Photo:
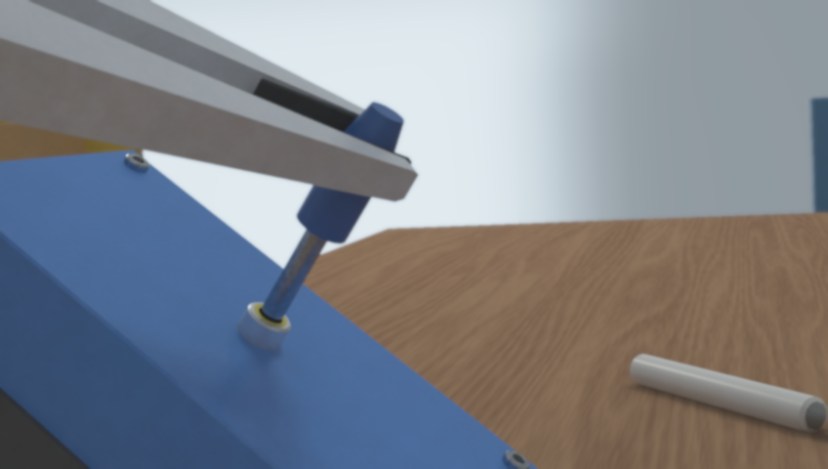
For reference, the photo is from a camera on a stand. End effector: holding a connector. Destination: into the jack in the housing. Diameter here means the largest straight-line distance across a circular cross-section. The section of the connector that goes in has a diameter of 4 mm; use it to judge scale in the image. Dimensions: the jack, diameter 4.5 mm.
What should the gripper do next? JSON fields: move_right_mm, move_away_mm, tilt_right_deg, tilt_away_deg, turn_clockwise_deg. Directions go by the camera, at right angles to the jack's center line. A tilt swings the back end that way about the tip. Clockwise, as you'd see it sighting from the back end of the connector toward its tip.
{"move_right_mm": 0.0, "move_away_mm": 0.1, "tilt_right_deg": 0, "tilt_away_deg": 0, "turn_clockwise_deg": 0}
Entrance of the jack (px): (270, 315)
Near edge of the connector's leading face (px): (269, 318)
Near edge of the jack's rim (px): (267, 320)
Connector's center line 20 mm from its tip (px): (327, 217)
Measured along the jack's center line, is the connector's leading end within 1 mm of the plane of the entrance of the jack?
Yes
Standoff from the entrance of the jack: 0.000 m
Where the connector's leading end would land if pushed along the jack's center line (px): (270, 315)
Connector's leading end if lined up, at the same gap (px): (270, 314)
